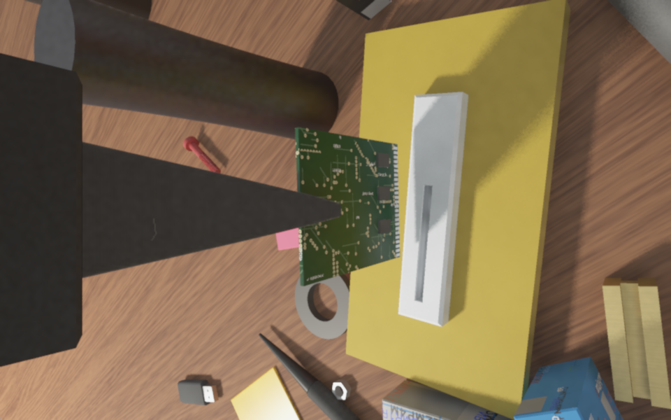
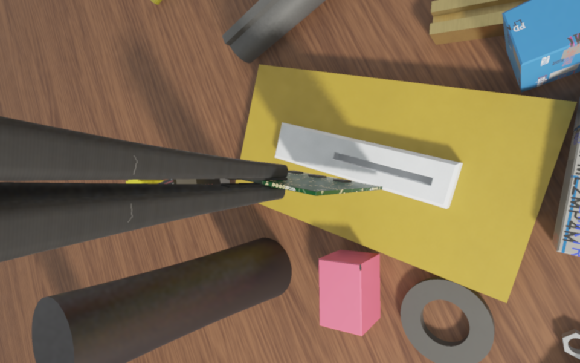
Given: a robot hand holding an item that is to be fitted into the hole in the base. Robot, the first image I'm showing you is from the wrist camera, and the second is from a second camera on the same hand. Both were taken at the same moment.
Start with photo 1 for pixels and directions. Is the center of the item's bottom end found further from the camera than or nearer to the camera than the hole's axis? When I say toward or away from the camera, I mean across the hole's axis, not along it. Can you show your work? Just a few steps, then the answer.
Photo 1: leading end at [397, 200], hole at [423, 244]
Photo 2: leading end at [336, 179], hole at [378, 167]
Let g be the gap along the axis, d the offset away from photo 1's camera, and s the offset downward in photo 1
s ≈ -21.3 mm
In photo 1 it looks 5.4 mm out along the axis: 0.43 g + 0.89 d + 0.12 s = 5.4
In photo 2 it looks 7.7 mm across the axis (down is positive): 1.0 d - 0.08 s = 7.7
Solving: g = 6.1 mm, d = 6.0 mm
Answer: further
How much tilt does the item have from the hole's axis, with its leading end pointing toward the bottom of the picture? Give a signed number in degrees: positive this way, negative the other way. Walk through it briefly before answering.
Leading end at [397, 200]
30 mm back along its center line: [361, 203]
If it were straight, that would be at [361, 203]
The difference has a component of 0.0 px toward the top of the picture
At about 2.52 px/mm, that's 0.0 / 2.52 = 0.0 mm
Its tail end leans asin(0.0 / 30) = 0° that way
Answer: 0
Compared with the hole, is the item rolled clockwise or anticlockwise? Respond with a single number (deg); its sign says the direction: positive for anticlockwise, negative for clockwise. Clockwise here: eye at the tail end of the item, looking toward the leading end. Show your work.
Across its leading end, its midline runs from [396, 145] to [398, 255]
Matched to the hole, that would run from [401, 145] to [393, 254]
So it's rolled about 6° anticlockwise
Answer: 6
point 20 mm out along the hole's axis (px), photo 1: [402, 249]
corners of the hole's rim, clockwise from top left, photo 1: [424, 185], [431, 185], [422, 301], [415, 300]
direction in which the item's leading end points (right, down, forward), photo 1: [0.60, -0.05, 0.80]
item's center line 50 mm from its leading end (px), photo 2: [282, 180]
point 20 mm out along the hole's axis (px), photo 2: [364, 166]
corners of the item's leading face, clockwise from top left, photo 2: [297, 171], [381, 186], [381, 189], [297, 174]
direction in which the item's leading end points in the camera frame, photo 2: [0.56, -0.01, 0.83]
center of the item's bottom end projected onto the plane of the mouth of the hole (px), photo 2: [341, 179]
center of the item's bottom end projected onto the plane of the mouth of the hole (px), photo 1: [403, 200]
